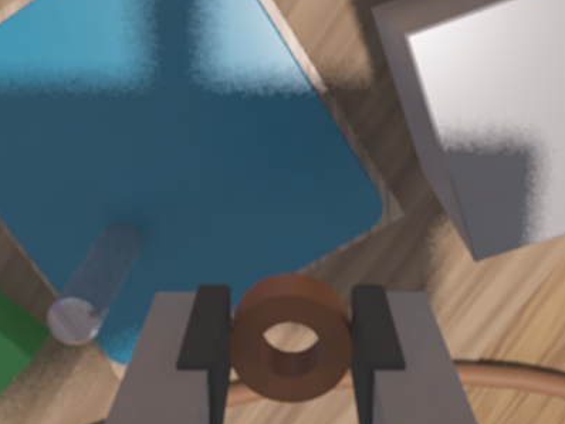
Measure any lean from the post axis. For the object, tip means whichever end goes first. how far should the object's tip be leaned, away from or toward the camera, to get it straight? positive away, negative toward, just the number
+3°
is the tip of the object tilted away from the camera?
no
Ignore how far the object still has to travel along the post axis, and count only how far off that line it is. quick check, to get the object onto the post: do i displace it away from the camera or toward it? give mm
away from the camera, 19.9 mm
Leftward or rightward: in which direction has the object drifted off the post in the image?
Rightward
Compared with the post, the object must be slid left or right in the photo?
Left
